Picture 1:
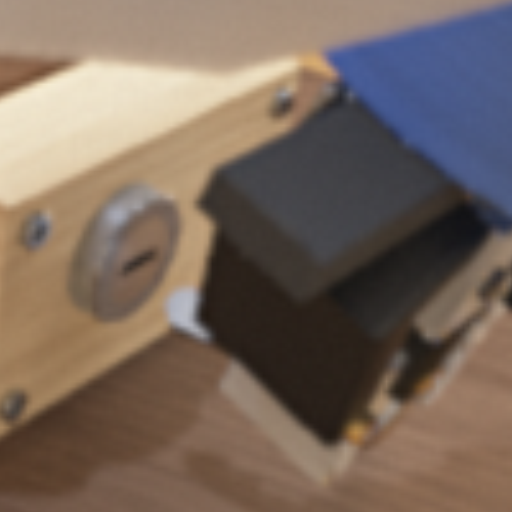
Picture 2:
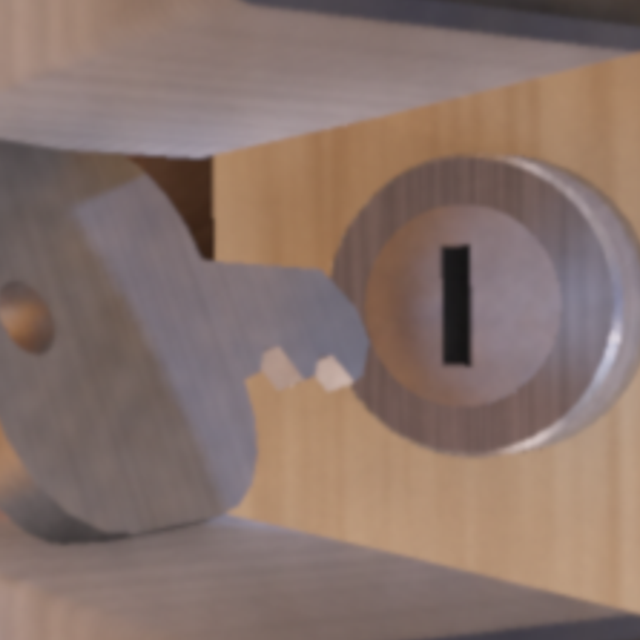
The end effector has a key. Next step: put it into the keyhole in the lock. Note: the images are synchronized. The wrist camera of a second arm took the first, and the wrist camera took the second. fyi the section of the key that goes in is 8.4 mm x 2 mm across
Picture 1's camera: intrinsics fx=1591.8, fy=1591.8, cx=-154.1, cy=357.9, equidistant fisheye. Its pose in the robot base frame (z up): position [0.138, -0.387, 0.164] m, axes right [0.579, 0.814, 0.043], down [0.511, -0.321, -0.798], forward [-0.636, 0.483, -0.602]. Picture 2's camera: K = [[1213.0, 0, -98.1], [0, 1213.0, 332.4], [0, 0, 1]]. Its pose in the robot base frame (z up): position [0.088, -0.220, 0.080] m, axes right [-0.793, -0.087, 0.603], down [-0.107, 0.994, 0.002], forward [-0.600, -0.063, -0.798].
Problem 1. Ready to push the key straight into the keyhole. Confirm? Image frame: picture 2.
Not yet. Swing the key's tail end 7.0° to the far side, pivoting on its tip. Turn it 22.1° clockwise, as seen from its tail end. Shift the key 1.5 mm toward the top of the picture and 4.7 mm to the near side. Then slide it straight in.
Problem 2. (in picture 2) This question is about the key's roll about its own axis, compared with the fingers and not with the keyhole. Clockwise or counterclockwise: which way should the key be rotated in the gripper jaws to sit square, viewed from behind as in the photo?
Clockwise
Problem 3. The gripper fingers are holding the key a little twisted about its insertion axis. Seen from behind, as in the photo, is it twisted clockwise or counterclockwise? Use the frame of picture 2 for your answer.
Counterclockwise
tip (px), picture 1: [171, 300]
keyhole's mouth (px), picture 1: [139, 261]
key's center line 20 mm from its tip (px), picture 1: [278, 348]
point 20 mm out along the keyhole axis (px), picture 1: [244, 320]
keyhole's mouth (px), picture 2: [456, 305]
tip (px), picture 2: [350, 330]
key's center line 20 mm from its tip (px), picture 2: [196, 329]
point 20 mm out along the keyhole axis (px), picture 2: [287, 309]
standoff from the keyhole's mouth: 6.0 mm
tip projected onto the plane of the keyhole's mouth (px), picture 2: [396, 328]
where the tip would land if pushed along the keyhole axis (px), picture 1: [141, 282]
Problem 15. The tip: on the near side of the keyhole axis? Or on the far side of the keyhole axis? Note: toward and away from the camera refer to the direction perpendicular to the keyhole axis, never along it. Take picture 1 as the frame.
far side
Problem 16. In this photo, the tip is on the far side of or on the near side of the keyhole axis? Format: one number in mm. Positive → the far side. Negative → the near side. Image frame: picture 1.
4.1
